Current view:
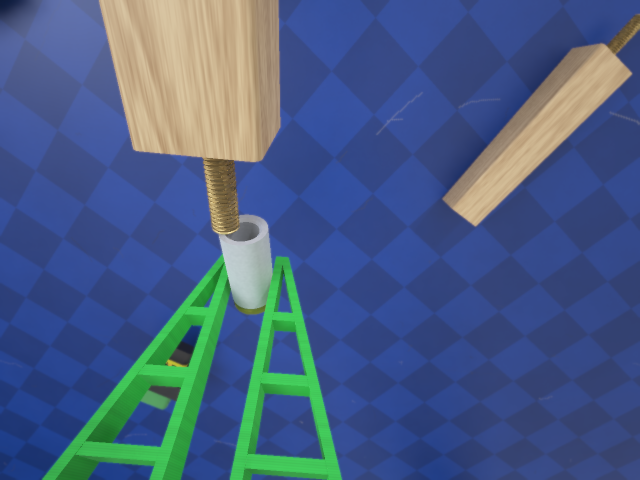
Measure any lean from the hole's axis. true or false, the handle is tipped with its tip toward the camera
true
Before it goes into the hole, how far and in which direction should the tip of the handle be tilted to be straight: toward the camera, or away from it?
4° away from the camera
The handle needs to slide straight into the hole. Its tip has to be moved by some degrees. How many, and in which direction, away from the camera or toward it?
4 degrees, away from the camera.
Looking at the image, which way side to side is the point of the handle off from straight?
Left
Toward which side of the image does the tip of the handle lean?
Left
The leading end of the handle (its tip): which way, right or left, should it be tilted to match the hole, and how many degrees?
Right, 4°
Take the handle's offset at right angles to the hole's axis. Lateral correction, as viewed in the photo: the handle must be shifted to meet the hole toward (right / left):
Right
